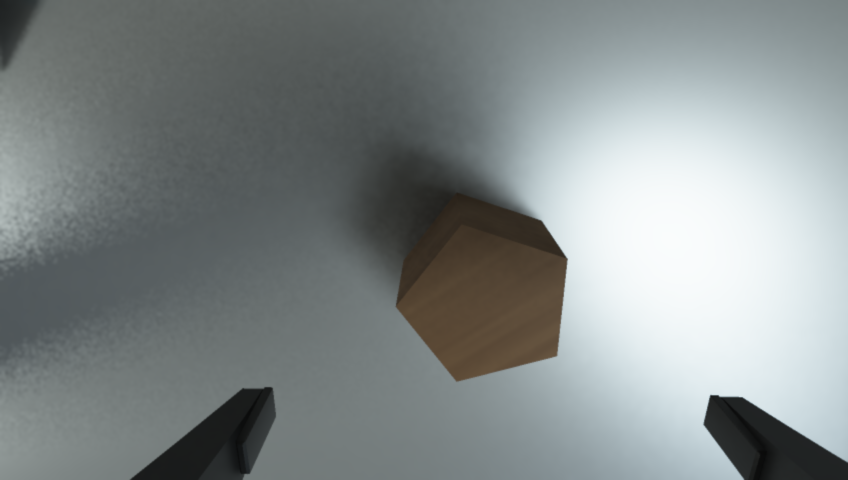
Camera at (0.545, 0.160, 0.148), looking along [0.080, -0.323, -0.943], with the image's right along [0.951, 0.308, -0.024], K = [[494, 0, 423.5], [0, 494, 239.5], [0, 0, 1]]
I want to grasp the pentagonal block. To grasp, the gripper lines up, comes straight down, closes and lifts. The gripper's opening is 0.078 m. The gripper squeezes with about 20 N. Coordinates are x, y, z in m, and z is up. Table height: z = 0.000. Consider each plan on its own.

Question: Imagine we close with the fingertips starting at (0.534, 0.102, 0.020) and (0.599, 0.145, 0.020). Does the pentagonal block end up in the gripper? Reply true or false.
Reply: false

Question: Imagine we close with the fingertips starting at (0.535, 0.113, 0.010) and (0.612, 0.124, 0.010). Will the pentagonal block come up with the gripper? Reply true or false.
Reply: true

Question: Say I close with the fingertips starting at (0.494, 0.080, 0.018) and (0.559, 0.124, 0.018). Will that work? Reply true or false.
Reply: false

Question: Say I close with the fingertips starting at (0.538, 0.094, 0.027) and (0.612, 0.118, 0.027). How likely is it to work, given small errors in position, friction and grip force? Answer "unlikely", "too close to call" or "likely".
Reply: likely

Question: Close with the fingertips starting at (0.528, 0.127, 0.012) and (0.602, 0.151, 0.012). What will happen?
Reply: The fingers miss it, and close on air.
